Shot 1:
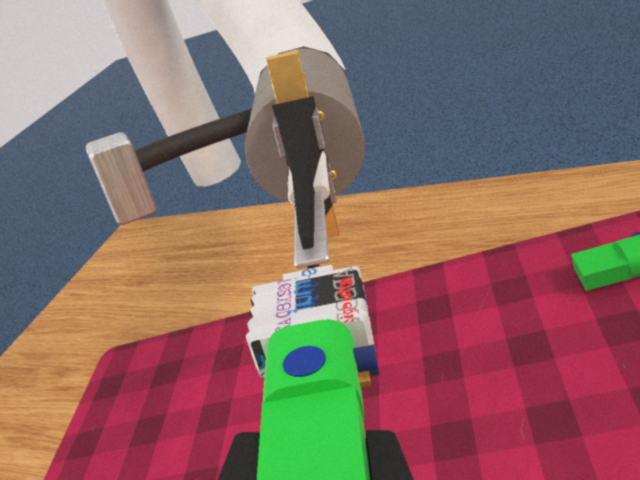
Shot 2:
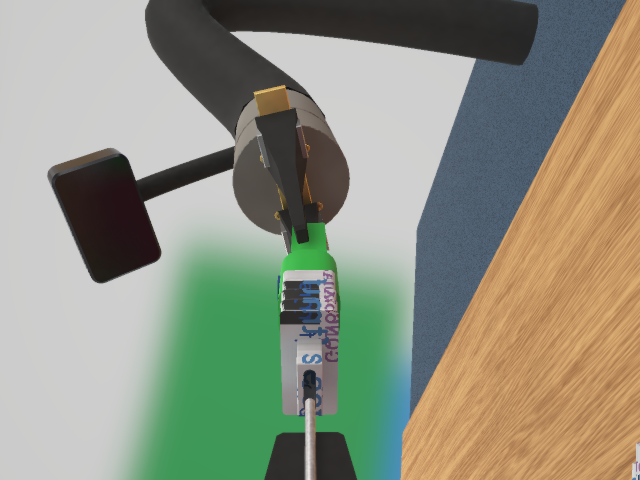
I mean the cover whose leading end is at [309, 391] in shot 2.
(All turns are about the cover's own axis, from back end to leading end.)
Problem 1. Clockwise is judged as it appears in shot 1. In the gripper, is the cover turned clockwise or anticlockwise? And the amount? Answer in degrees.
Anticlockwise, 12°
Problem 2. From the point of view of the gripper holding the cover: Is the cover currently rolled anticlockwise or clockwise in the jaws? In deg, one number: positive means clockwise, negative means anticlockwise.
-12
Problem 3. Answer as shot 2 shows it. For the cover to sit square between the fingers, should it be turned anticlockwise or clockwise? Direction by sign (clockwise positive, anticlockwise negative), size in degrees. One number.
-12
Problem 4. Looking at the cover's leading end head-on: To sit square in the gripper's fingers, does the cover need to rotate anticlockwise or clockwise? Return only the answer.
Anticlockwise
